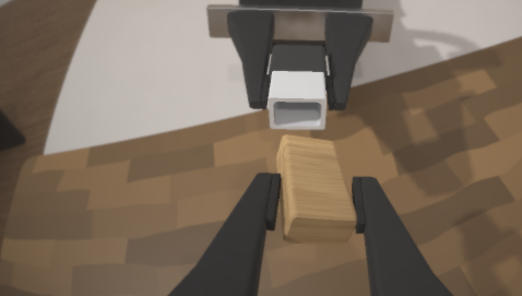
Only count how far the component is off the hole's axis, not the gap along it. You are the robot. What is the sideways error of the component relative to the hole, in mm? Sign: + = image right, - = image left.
+2.9 mm

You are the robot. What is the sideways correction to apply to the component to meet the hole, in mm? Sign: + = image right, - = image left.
-2.9 mm

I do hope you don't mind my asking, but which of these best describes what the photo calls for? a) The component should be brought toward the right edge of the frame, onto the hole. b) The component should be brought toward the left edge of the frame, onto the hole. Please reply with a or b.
b

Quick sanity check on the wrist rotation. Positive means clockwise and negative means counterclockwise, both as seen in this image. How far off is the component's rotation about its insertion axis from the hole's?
14°

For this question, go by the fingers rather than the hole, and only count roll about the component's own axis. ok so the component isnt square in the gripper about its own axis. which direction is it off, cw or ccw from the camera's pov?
cw

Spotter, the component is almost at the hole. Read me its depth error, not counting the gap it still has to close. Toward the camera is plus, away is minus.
+1.7 mm

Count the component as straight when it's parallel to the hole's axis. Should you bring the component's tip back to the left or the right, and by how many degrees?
The right, 5°

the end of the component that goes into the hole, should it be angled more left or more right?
right

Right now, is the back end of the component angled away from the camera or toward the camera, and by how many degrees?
Toward the camera, 9 degrees
